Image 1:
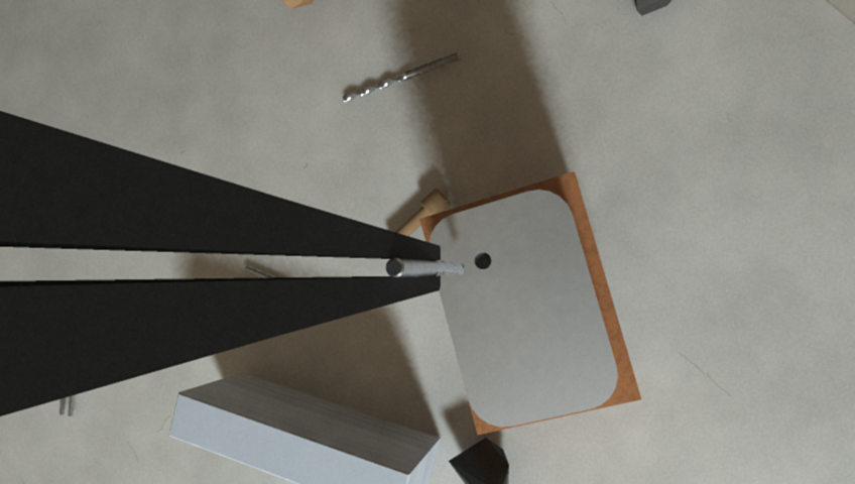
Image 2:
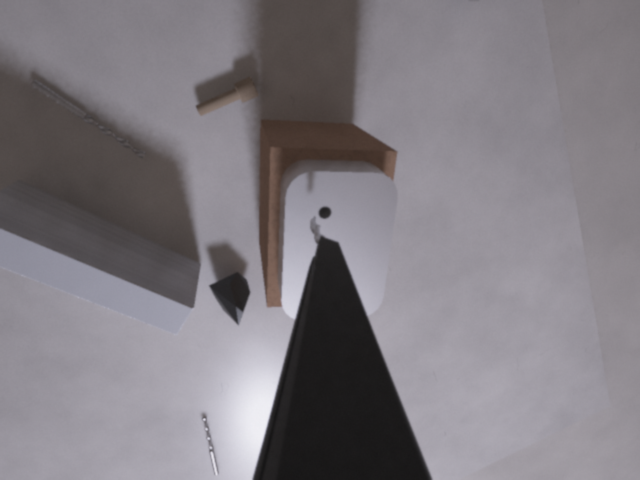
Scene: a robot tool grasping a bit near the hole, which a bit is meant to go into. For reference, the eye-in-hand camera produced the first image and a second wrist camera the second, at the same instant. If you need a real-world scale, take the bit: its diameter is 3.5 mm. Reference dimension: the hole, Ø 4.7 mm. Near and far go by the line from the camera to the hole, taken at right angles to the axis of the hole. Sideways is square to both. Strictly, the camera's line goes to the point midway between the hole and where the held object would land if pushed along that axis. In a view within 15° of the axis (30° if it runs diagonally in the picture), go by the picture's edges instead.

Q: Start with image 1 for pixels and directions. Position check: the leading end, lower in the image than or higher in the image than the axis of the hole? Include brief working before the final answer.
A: Leading end at (460, 268), hole at (482, 260)
Gap along the axis ≈ 6.1 mm
Pushed straight in, it lands at (465, 268)
Its miss has a component of 7.4 px toward the bottom of the picture
Scale that way ≈ 3.67 px/mm
Offset = 7.4 / 3.67 = 2.0 mm
Final answer: Lower

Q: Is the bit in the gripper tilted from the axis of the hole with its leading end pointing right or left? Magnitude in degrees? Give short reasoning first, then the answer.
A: Leading end at (460, 268)
50 mm back along its center line: (400, 267)
If it were straight, that would be at (406, 268)
The difference has a component of 5.9 px left
At about 5.23 px/mm, that's 5.9 / 5.23 = 1.1 mm
Its tail end leans asin(1.1 / 50) = 1° that way, so its leading end points right
Final answer: Right, 1 deg
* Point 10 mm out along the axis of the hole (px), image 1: (476, 260)
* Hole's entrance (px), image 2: (324, 212)
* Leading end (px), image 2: (312, 220)
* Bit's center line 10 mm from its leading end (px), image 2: (317, 231)
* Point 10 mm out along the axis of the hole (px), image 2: (330, 223)
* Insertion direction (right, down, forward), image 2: [-0.19, -0.40, 0.90]
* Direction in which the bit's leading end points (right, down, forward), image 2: [-0.17, -0.39, 0.91]
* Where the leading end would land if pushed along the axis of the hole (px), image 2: (310, 214)
